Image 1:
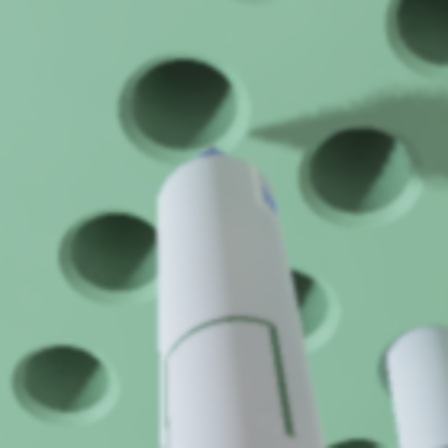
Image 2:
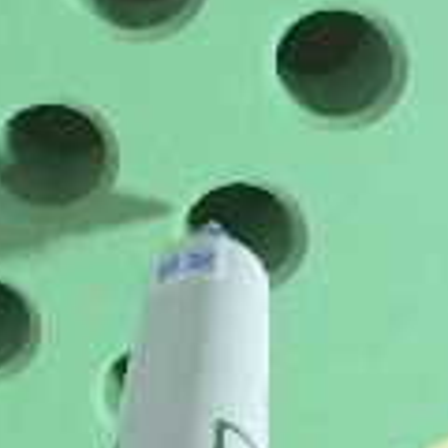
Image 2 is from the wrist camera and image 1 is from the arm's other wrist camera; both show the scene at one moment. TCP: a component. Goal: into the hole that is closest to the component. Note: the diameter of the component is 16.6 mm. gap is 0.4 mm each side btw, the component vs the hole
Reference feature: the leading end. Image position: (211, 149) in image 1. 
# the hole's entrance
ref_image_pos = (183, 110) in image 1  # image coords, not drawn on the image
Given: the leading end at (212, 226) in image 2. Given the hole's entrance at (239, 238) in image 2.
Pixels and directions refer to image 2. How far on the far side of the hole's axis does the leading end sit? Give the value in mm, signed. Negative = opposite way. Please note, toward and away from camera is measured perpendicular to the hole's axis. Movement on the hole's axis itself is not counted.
-4.7
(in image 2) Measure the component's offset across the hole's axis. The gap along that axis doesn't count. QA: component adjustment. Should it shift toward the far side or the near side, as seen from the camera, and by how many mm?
Far side, 4.7 mm
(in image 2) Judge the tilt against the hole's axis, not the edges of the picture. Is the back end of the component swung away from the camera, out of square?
Yes
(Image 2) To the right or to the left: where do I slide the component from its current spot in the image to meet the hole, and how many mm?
To the right, 3.8 mm
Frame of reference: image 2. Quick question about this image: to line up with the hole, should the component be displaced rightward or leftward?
It should be displaced rightward.
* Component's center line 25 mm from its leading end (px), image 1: (218, 218)
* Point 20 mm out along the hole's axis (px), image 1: (178, 167)
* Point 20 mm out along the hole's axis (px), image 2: (245, 285)
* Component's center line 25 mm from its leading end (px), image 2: (205, 301)
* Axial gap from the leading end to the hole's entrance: 6.5 mm
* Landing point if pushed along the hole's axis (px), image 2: (211, 212)
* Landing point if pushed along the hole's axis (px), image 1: (211, 131)
